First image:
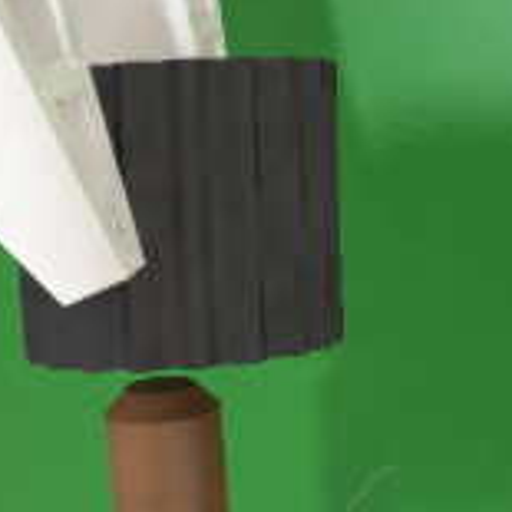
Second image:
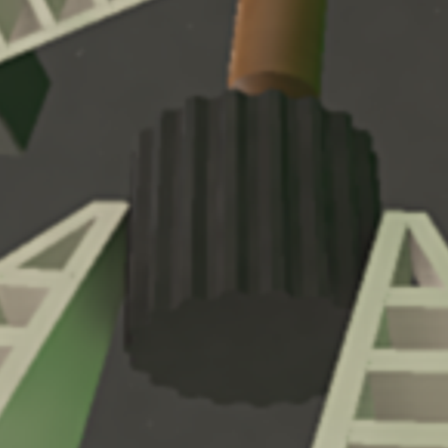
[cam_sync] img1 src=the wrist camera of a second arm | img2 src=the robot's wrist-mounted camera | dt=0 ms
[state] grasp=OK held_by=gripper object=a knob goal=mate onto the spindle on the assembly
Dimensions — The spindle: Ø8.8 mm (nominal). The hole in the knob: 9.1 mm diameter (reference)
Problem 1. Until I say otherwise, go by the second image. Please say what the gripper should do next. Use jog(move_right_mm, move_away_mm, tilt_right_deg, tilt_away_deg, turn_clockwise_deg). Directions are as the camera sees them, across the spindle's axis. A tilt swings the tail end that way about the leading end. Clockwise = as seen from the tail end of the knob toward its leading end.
jog(1.2, -3.1, -5, 2, 0)
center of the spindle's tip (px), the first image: [160, 384]
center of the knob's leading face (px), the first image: [184, 346]
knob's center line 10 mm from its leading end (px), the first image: [177, 206]
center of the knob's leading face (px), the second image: [254, 161]
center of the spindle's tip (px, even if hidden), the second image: [272, 114]
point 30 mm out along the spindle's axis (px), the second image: [249, 416]
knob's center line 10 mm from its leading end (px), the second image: [255, 254]
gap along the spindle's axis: 0.0034 m
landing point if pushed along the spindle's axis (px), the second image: [257, 132]
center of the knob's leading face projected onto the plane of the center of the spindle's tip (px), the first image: [187, 391]

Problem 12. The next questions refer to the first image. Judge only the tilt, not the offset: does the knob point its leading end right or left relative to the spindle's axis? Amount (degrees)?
1° left

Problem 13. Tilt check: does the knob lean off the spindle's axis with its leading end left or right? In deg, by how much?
1° left
